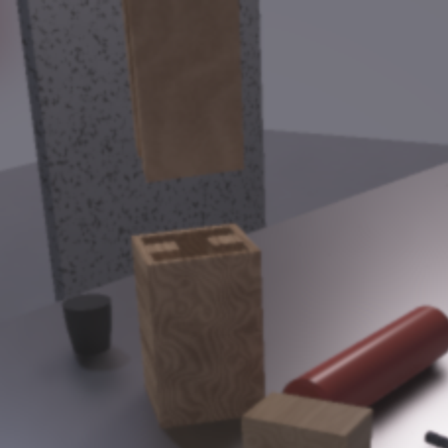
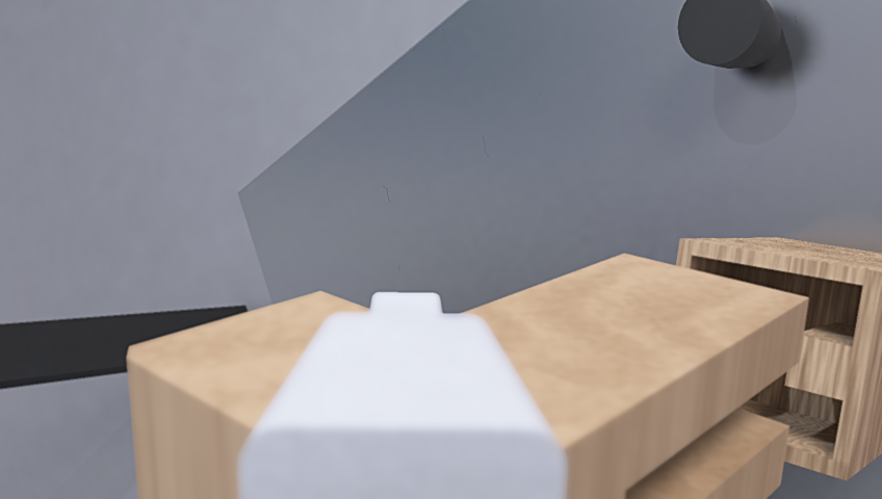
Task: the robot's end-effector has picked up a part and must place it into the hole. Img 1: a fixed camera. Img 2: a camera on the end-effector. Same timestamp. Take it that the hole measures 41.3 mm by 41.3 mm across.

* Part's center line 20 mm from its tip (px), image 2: (651, 393)
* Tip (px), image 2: (699, 364)
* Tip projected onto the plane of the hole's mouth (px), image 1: (193, 242)
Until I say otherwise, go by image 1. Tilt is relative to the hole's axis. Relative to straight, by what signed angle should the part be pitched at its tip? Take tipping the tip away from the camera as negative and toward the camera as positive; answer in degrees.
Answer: +10.9°
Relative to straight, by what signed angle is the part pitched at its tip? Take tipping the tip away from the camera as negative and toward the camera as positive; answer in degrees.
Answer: -10.9°
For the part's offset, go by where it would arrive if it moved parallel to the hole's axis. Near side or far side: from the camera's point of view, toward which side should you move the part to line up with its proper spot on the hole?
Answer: Near side
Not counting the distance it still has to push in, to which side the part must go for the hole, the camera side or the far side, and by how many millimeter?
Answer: To the camera side, 1.4 mm.
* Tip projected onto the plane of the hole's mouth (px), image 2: (760, 347)
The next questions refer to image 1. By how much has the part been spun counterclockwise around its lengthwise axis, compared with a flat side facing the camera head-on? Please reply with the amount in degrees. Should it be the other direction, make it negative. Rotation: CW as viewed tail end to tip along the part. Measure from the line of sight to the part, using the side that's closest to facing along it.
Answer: +7.4
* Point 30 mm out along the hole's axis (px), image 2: (709, 366)
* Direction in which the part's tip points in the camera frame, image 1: [0.09, 0.78, 0.62]
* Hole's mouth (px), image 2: (758, 352)
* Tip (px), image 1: (188, 157)
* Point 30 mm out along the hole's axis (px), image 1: (188, 173)
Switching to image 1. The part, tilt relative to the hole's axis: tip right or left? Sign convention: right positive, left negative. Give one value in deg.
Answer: +0.2
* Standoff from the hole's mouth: 36.5 mm
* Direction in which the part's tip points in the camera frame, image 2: [0.68, -0.19, 0.71]
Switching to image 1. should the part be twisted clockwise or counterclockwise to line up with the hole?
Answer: counterclockwise
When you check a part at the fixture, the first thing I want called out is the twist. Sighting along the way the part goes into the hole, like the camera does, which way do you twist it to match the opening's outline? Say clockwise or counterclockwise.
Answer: counterclockwise
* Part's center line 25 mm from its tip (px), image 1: (184, 98)
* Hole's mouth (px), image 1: (193, 243)
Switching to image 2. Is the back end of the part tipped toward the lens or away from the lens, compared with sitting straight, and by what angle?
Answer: Away from the lens, 7.1°
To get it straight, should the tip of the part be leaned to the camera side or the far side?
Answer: Lean it 7.1° to the far side.
